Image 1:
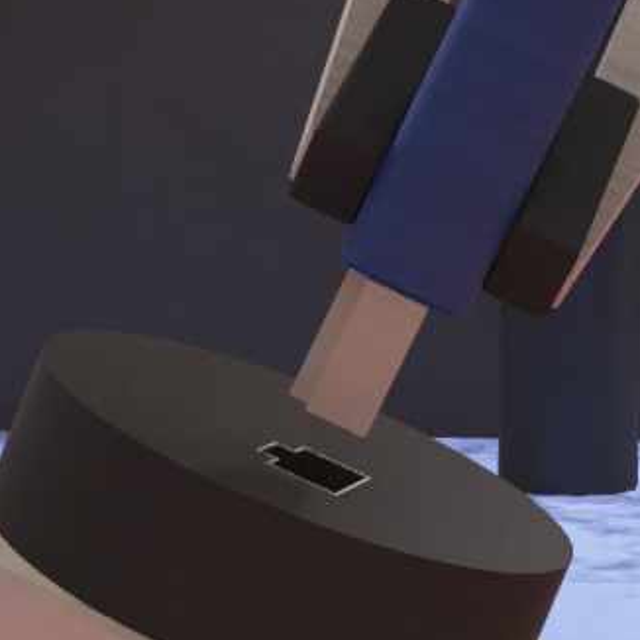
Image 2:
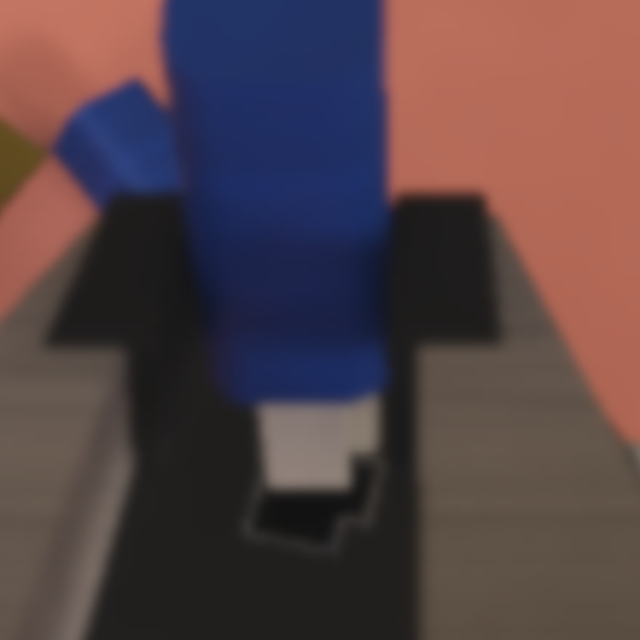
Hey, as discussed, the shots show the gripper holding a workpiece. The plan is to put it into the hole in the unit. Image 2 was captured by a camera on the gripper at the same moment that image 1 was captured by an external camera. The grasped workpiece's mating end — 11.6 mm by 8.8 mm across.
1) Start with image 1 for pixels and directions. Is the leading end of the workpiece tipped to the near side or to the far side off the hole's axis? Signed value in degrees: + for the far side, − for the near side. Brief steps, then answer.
Leading end at [338, 415]
30 mm back along its center line: [467, 151]
If it were straight, that would be at [449, 143]
The difference has a component of 0.5 px to the far side
At about 0.98 px/mm, that's 0.5 / 0.98 = 0.5 mm
Its tail end leans asin(0.5 / 30) = 1° that way, so its leading end points to the near side
So: -1
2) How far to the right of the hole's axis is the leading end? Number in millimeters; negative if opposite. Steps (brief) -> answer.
Leading end at [338, 415], hole at [319, 471]
Gap along the axis ≈ 6.4 mm
Pushed straight in, it lands at [315, 472]
Its miss has a component of 2.9 px left
Scale that way ≈ 9.79 px/mm
Offset = 2.9 / 9.79 = 0.3 mm
So: -0.3
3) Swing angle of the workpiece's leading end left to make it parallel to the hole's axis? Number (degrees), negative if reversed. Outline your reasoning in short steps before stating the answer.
Leading end at [338, 415]
30 mm back along its center line: [467, 151]
If it were straight, that would be at [449, 143]
The difference has a component of 19.7 px right
At about 9.99 px/mm, that's 19.7 / 9.99 = 2.0 mm
Its tail end leans asin(2.0 / 30) = 4° that way, so its leading end points left
So: -4
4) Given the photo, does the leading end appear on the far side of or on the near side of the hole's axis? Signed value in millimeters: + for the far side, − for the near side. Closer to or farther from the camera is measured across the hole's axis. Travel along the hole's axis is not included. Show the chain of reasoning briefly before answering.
Image 1: leading end at [338, 415], hole at [319, 471]
Image 2: leading end at [312, 428], hole at [306, 478]
Let g be the gap along the axis, d the offset away from image 1's camera, and s the offset to the right in image 1
s ≈ -0.3 mm
In image 1 it looks 5.9 mm out along the axis: 0.97 g + 0.23 d = 5.9
In image 2 it looks 4.1 mm out along the axis: 0.5 g - 0.87 d - 0.01 s = 4.1
Solving: g = 6.3 mm, d = -1.1 mm
So: -1.1
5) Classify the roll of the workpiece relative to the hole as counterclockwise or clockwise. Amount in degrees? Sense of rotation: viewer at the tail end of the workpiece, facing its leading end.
Counterclockwise, 12°
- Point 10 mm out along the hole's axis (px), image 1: [355, 382]
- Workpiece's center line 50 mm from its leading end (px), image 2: [276, 29]
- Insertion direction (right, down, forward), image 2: [-0.09, 0.61, 0.79]
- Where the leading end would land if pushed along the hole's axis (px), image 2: [310, 467]
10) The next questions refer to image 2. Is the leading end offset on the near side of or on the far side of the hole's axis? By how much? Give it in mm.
Far side, 1.1 mm
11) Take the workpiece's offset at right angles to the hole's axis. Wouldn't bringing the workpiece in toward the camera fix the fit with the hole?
Yes
